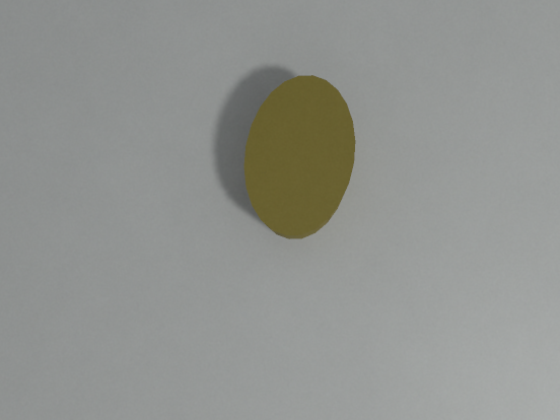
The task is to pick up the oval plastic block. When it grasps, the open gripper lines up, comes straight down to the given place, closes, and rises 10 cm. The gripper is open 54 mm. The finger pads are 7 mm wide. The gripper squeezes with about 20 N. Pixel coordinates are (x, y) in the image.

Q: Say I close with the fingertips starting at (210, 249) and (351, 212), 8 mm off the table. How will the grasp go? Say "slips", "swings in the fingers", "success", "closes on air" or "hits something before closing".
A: slips
